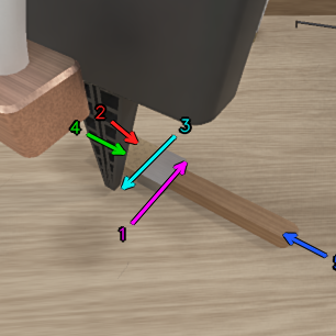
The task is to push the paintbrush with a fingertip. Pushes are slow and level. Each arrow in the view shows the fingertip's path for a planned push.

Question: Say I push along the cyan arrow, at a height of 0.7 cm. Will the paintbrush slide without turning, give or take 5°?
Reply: No.
